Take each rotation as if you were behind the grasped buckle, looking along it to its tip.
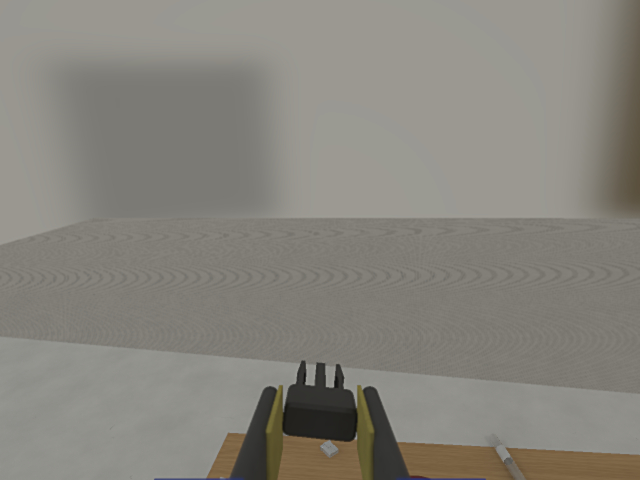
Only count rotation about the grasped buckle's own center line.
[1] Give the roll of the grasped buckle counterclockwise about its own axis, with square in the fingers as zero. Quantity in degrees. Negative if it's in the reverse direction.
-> -6
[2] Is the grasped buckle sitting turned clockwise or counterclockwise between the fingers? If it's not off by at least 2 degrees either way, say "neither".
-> Clockwise
